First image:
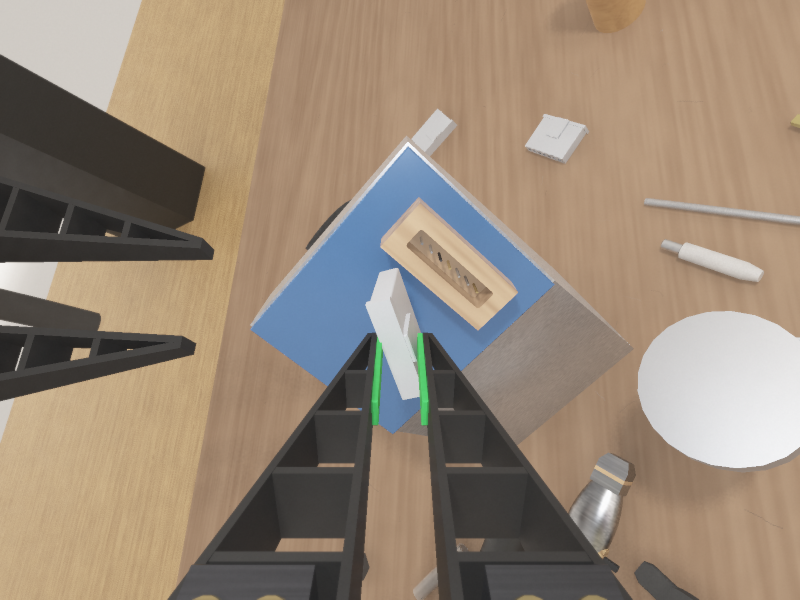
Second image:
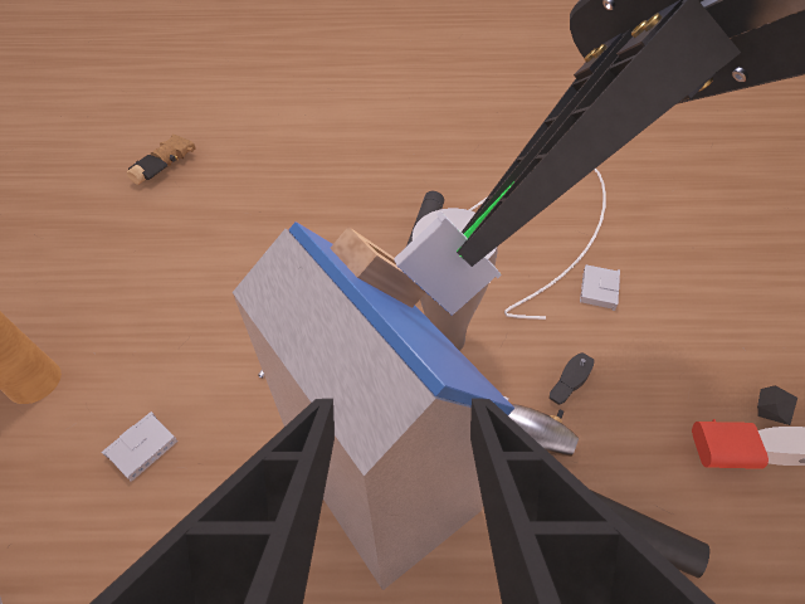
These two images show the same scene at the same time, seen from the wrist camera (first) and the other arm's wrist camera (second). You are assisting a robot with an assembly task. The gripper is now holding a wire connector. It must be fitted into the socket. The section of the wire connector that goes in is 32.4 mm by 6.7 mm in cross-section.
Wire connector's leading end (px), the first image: (403, 312)
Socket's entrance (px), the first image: (450, 270)
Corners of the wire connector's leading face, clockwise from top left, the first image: (378, 272), (398, 266), (427, 349), (408, 353)
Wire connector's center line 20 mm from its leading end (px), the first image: (398, 343)
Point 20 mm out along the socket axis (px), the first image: (457, 292)
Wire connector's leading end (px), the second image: (423, 288)
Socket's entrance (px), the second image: (391, 259)
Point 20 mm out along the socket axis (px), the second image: (424, 222)
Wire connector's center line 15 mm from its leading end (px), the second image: (452, 261)
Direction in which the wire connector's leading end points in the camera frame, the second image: [-0.72, 0.66, 0.21]
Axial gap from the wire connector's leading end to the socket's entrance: 1 mm
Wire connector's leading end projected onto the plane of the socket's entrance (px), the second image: (421, 290)
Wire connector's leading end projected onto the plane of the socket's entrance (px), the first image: (403, 310)

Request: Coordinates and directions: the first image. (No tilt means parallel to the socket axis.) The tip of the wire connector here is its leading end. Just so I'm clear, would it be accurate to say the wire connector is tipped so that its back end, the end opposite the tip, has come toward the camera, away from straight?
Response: No

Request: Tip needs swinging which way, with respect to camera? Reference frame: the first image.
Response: Away from the camera.

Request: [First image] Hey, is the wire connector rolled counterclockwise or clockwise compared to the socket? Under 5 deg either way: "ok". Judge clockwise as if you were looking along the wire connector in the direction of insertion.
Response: Clockwise

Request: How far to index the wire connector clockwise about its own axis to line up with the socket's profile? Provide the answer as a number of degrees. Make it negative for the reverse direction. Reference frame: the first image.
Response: -30

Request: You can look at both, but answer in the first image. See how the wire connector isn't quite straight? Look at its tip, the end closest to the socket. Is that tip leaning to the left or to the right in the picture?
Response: Right

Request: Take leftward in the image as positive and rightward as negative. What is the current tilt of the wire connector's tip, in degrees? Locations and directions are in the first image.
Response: -6°

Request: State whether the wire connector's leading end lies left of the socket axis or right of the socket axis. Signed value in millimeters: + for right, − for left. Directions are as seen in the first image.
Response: -17

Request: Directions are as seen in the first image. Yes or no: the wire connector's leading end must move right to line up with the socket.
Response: Yes

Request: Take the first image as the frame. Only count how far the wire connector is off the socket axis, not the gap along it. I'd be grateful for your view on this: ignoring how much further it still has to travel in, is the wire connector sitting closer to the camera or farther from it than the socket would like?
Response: farther

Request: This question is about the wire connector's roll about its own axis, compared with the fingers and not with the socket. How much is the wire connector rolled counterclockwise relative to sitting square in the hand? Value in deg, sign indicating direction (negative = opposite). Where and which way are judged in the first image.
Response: 18

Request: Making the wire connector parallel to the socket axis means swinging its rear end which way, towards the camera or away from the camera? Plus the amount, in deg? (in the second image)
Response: Away, 5 deg
